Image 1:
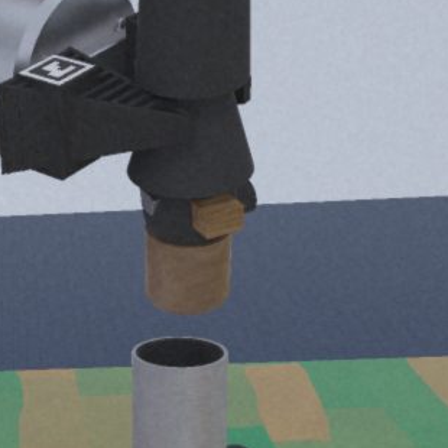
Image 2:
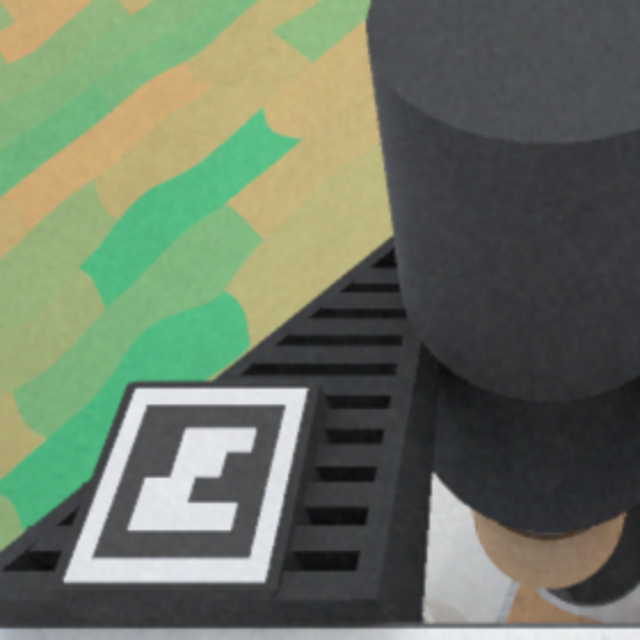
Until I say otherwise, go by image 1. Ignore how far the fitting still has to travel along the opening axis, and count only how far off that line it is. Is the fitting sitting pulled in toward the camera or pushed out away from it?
Pushed out away from the camera, 3 mm.

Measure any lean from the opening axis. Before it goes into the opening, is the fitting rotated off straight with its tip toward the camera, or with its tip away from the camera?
It's rotated with its tip away from the camera.

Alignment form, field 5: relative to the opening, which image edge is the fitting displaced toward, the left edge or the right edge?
Right edge
